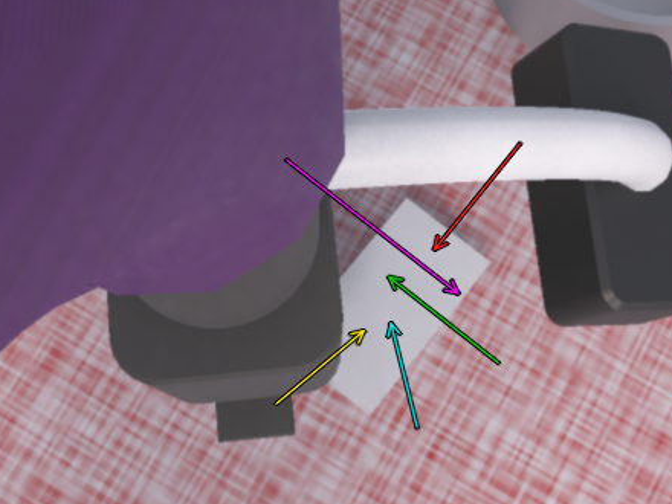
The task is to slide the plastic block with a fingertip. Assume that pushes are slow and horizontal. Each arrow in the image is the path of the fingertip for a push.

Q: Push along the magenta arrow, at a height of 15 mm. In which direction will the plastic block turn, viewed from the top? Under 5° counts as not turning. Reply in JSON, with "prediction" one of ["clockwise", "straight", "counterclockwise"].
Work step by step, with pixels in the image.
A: The push goes from (286, 159) to (457, 293).
In the image, it goes mostly right.
The center of mass is at (387, 307).
The push's line passes above the center of mass.
Pushing right, above the center of mass, turns it clockwise.
Answer: {"prediction": "clockwise"}
